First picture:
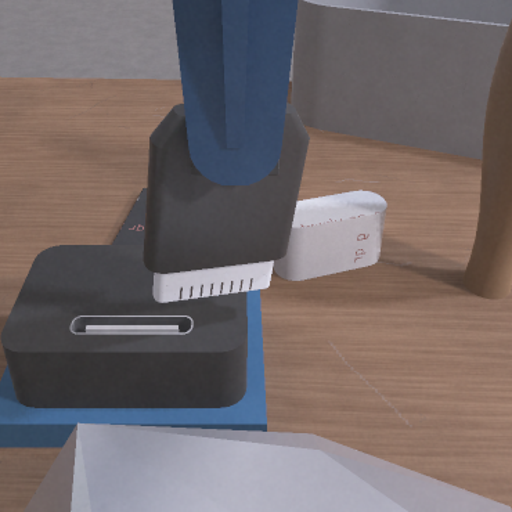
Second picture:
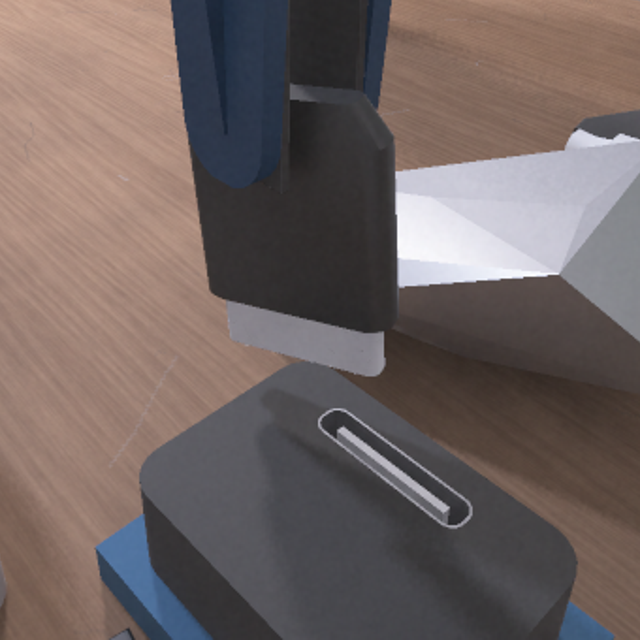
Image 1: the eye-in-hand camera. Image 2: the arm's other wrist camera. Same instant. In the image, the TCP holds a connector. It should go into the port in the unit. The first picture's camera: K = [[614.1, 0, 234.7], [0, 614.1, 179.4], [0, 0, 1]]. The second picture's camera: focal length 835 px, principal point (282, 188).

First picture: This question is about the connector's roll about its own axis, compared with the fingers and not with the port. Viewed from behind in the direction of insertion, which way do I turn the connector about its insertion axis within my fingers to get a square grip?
Clockwise
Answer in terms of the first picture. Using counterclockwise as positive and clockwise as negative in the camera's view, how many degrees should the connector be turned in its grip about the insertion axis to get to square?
-19°
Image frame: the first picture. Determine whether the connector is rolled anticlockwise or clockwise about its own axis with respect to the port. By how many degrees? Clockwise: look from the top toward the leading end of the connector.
Anticlockwise, 19 degrees
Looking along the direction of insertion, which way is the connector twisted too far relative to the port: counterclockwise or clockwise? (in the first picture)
counterclockwise
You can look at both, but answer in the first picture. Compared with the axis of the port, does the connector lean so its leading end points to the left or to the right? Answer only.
Left
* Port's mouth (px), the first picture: (131, 324)
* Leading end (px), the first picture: (212, 289)
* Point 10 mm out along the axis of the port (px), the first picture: (128, 292)
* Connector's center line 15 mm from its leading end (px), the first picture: (219, 236)
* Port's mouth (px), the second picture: (390, 463)
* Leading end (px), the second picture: (304, 351)
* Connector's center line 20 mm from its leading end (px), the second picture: (295, 245)
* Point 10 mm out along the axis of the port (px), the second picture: (395, 417)
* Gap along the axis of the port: 10.7 mm
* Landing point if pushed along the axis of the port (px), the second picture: (303, 398)
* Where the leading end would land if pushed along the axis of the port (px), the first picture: (213, 324)
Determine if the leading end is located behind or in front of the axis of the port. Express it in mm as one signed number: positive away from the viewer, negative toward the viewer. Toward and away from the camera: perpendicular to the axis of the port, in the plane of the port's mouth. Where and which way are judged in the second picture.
12.5
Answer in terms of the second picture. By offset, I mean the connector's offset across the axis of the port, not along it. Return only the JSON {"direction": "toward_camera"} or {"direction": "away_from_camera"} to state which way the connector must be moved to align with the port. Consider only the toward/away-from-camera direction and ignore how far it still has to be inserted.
{"direction": "toward_camera"}
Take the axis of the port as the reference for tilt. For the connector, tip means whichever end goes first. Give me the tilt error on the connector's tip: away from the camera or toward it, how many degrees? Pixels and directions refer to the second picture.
Toward the camera, 4°
